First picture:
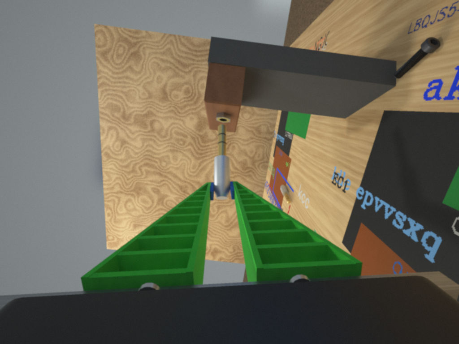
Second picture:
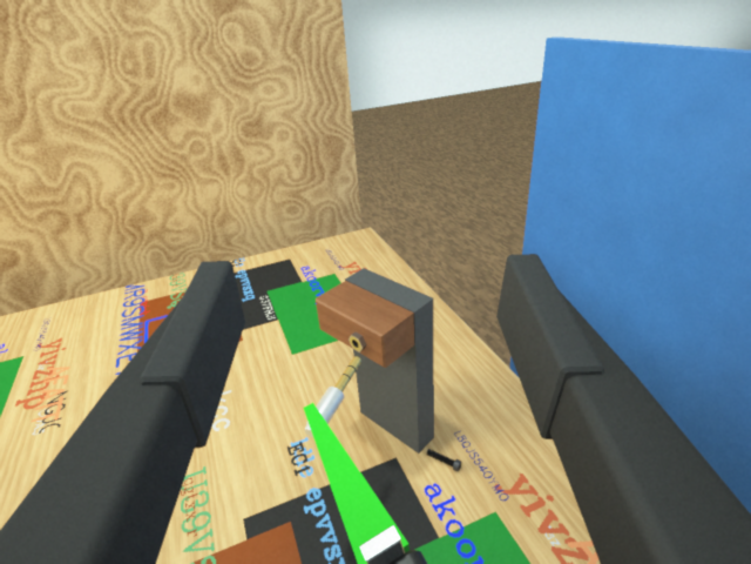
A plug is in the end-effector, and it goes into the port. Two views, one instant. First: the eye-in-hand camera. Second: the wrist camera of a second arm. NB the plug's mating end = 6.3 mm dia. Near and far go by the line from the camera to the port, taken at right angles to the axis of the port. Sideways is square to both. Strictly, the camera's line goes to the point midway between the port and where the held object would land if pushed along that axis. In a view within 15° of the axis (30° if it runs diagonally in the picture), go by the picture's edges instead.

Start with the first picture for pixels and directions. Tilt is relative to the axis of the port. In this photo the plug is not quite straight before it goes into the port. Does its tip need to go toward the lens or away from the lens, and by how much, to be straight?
Toward the lens, 17°
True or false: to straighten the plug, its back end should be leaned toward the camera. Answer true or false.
false
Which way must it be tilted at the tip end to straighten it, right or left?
right
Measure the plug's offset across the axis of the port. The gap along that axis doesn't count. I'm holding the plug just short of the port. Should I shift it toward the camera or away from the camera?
I should shift it away from the camera.
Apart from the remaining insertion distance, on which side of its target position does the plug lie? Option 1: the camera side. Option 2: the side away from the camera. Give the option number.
1
